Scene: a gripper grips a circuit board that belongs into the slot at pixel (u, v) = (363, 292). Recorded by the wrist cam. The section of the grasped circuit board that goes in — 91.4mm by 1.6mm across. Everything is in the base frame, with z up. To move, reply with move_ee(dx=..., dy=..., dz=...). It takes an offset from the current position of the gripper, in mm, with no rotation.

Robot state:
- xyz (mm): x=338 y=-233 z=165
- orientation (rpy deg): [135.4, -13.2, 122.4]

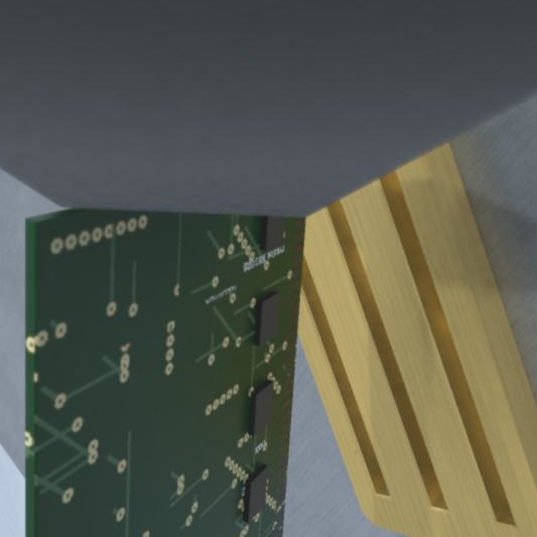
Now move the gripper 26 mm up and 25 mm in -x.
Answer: move_ee(dx=-25, dy=0, dz=26)
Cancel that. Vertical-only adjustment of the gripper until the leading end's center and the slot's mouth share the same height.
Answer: move_ee(dx=0, dy=0, dz=-28)
